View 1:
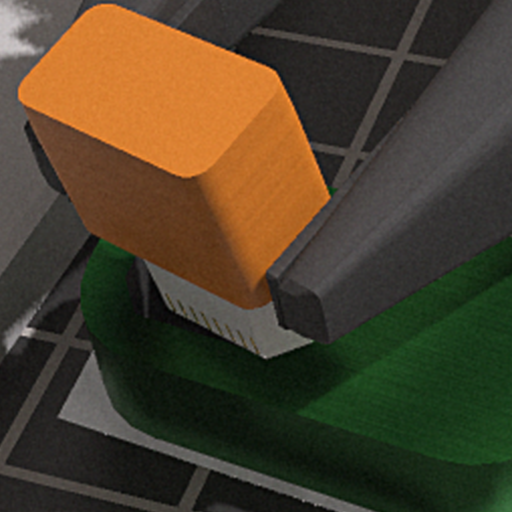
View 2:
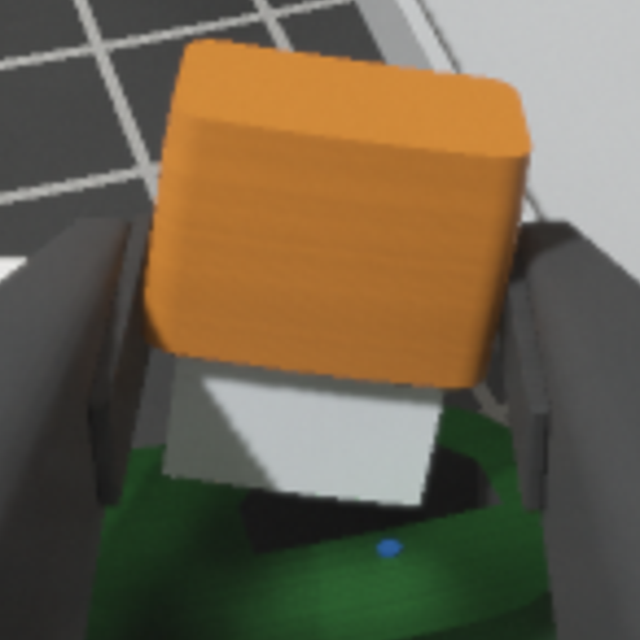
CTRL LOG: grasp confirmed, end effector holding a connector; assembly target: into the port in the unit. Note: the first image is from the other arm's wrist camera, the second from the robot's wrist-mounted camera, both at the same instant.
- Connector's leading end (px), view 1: [246, 301]
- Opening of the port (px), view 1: [212, 295]
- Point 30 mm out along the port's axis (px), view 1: [182, 149]
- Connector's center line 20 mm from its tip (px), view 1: [197, 198]
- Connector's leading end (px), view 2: [292, 457]
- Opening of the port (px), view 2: [363, 492]
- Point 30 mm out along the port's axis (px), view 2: [348, 244]
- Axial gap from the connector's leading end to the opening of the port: 4.5 mm
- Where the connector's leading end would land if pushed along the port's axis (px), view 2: [295, 491]
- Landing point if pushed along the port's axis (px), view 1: [250, 321]
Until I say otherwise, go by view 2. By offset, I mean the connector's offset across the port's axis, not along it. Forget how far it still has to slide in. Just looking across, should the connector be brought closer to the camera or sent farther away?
closer
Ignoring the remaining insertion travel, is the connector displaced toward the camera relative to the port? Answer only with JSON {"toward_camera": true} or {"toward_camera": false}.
{"toward_camera": false}
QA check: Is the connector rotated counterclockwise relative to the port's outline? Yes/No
No
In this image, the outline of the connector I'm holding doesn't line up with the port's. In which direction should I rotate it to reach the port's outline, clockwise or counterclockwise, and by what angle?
Counterclockwise, 15.3°.
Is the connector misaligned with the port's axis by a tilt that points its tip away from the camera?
No
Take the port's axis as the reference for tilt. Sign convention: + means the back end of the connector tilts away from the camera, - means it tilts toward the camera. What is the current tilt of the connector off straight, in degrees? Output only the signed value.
+2.6
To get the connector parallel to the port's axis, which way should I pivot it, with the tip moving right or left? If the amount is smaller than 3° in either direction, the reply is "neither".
Right
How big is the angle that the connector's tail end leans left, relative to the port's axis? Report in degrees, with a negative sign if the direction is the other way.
-10.8
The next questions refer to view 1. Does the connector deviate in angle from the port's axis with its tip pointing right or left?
Right
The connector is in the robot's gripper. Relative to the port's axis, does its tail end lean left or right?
Left
